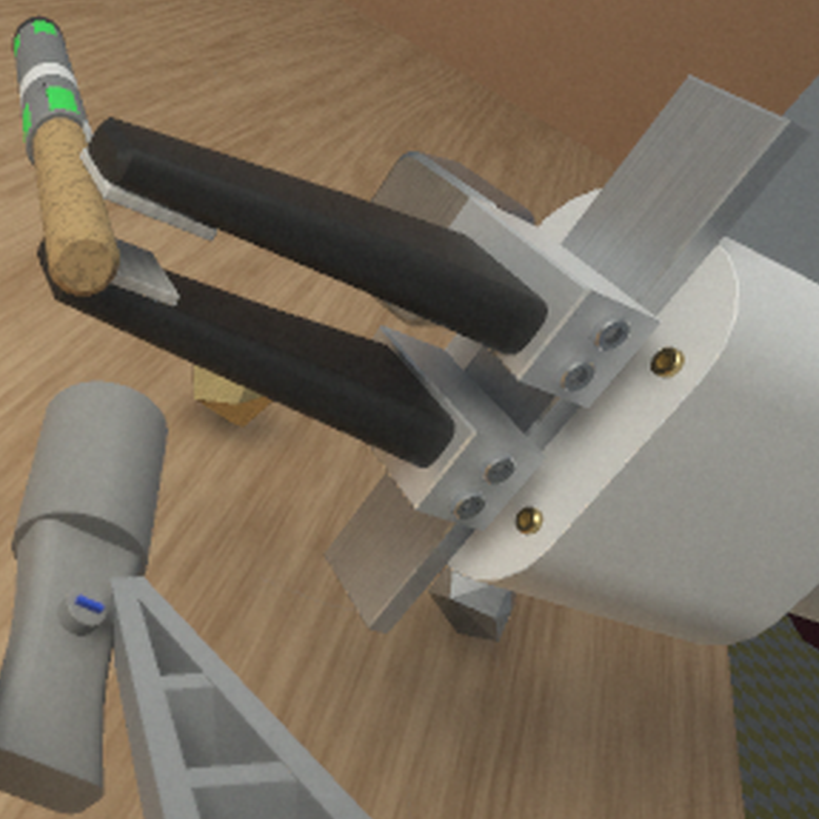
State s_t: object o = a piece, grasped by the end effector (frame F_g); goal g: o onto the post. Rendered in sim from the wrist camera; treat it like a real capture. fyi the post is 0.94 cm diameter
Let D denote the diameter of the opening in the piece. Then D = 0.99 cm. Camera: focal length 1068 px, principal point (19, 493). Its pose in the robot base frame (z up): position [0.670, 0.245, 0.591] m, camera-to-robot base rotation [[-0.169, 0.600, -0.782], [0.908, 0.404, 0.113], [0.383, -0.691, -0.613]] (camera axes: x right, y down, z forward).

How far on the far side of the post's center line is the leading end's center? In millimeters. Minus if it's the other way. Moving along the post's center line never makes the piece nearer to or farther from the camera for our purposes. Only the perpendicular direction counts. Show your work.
Leading end at (106, 425), post at (84, 265)
Gap along the axis ≈ 28.5 mm
Pushed straight on, it lands at (85, 317)
Its miss has a component of 51.0 px to the far side
Scale that way ≈ 7.0 px/mm
Offset = 51.0 / 7.0 = 7.3 mm
Answer: 7.3
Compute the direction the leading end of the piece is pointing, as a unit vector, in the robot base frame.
[-0.98, -0.05, 0.21]
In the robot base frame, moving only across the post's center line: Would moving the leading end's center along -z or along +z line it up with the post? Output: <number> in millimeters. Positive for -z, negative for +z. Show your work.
Move right ≈ 1.2 mm, along [-0.21, 0.80, 0.57]
Move to the far side ≈ -7.3 mm, along [0.01, 0.58, -0.81]
z: 1.2 × 0.57 + -7.3 × -0.81 = 6.6 mm
Answer: -6.6
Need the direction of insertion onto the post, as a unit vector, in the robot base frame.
[-0.98, -0.16, -0.13]
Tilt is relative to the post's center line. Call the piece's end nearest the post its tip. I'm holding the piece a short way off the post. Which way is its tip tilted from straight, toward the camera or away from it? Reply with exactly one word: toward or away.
toward
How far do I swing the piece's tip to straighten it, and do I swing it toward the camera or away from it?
13°, away from the camera
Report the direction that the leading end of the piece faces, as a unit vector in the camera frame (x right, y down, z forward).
[0.20, -0.75, 0.63]
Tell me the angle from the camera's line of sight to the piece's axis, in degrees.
47
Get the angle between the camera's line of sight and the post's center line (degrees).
23
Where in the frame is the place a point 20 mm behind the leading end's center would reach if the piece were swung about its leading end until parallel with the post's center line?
(126, 529)
